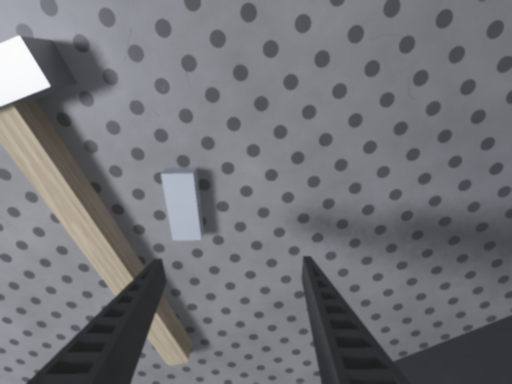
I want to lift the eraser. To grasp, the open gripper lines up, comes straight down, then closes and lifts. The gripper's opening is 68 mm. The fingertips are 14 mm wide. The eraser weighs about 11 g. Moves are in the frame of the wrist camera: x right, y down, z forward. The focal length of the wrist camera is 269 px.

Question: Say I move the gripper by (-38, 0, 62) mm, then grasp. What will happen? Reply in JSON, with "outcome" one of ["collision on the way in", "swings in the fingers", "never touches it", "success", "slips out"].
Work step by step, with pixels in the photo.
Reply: Open fingertips: (140, 245) and (234, 243)
Their height above the table: 18 mm
Way in: clear.
Between the pads: nothing. They close 6 mm short of it.
Answer: {"outcome": "never touches it"}

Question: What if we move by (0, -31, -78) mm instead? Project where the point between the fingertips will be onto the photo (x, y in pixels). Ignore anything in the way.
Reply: (201, 225)

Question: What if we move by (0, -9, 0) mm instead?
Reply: (233, 251)

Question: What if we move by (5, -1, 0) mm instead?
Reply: (242, 265)

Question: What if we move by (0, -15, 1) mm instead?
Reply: (233, 237)
